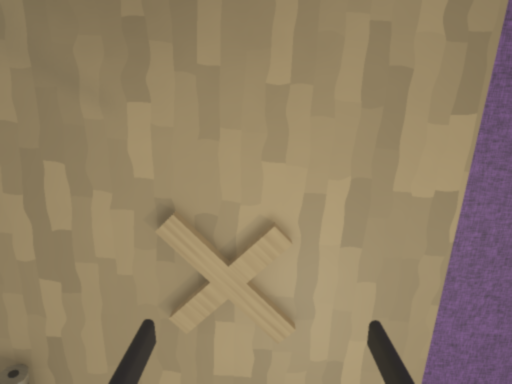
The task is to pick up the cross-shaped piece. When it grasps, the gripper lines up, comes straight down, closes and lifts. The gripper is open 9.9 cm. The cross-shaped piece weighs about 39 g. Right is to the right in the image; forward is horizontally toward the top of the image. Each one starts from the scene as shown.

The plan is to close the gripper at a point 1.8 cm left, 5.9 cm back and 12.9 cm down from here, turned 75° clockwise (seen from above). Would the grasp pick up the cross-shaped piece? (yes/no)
yes

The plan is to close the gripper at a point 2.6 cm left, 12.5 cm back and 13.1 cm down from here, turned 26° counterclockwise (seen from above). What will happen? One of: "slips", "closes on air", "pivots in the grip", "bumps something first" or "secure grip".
bumps something first

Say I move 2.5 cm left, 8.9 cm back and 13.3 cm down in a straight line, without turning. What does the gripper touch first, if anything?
The cross-shaped piece

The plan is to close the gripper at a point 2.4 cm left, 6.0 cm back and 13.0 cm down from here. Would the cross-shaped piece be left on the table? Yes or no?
No

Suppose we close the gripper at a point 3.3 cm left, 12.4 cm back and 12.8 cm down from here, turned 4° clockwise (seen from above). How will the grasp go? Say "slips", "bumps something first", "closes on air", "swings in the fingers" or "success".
closes on air

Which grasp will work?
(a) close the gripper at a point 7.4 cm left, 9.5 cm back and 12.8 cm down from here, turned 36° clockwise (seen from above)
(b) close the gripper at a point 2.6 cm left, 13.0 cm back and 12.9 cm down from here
(a)

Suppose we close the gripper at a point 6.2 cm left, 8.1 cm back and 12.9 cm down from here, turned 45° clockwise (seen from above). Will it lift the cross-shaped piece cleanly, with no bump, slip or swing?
Yes.

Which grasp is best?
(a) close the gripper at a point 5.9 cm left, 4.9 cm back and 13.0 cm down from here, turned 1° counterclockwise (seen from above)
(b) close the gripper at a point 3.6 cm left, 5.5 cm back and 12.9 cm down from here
(b)
